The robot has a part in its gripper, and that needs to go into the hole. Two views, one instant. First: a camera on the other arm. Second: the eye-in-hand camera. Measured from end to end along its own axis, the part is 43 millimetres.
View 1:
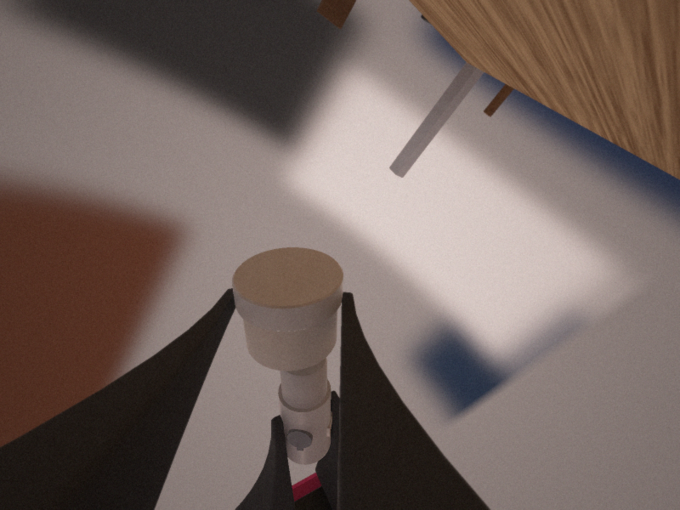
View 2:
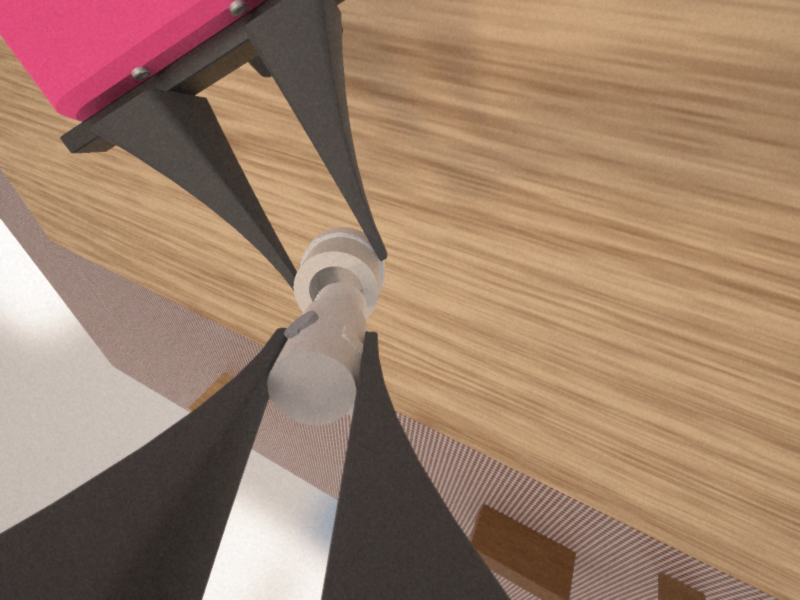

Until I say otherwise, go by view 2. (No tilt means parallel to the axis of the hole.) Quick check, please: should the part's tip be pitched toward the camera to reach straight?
Yes
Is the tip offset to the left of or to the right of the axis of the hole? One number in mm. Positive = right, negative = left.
2.9
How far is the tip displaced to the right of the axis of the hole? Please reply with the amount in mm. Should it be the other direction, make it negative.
2.9
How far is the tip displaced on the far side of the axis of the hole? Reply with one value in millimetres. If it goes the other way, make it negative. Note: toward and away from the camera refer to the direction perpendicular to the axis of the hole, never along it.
-1.5
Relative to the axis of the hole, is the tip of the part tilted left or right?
right
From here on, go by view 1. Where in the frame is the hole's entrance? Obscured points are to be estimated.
(292, 335)
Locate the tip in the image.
(303, 358)
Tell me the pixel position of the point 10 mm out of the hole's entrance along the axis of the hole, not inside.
(293, 357)
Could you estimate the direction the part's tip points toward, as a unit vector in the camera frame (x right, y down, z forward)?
[0.01, -0.91, -0.42]
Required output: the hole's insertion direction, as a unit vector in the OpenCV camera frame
[0.02, -0.88, -0.47]
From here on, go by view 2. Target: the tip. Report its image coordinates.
(341, 305)
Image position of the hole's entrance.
(336, 291)
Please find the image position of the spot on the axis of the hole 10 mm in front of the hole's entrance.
(331, 305)
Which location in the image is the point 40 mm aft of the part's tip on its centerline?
(314, 382)
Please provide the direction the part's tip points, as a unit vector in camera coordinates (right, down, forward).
[0.02, -0.38, 0.93]
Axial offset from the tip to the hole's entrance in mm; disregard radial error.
11.2 mm
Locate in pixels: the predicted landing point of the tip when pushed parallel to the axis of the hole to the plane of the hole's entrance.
(345, 290)
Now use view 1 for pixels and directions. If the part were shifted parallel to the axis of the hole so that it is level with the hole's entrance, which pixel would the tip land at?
(302, 333)
